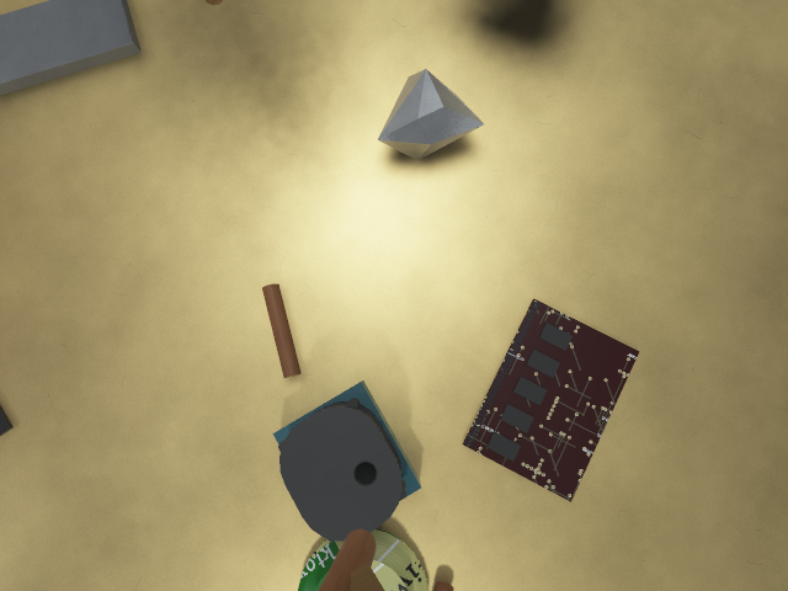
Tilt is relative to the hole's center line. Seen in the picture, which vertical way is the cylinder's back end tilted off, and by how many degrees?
Up, 4.8°
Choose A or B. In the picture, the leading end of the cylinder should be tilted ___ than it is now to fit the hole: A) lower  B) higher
B
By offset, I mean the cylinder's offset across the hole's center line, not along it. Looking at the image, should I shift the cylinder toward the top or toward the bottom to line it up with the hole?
Shift it toward the top of the image.
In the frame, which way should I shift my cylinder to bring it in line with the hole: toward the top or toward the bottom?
top
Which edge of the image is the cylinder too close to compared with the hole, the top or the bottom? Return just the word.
bottom
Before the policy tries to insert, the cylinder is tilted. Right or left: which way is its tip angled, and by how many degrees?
Right, 2.4 degrees
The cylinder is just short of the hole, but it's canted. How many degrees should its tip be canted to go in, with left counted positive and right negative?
+2.4°
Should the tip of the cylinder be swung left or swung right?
It should be swung left.
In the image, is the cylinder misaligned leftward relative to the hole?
No
